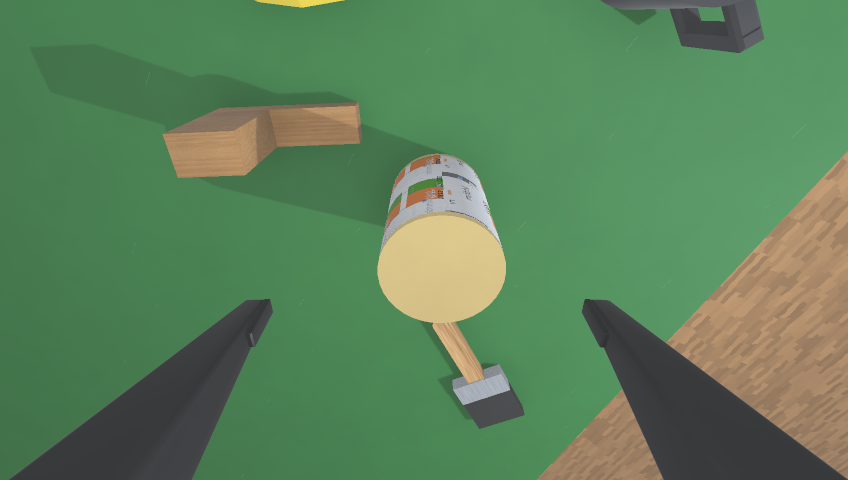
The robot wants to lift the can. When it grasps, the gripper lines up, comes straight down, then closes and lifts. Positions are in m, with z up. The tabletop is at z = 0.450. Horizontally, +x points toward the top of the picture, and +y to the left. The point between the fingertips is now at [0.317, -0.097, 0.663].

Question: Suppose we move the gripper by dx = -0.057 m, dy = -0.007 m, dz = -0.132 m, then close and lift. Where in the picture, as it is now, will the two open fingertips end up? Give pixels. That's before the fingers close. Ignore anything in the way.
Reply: [367, 247] and [506, 247]

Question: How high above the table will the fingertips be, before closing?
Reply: 0.081 m

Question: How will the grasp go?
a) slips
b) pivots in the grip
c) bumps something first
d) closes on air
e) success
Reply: e

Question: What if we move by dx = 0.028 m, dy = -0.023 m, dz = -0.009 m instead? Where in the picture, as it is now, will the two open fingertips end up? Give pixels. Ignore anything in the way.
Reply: [348, 202] and [675, 201]

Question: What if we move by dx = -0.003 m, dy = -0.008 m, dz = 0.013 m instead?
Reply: [288, 344] and [627, 344]
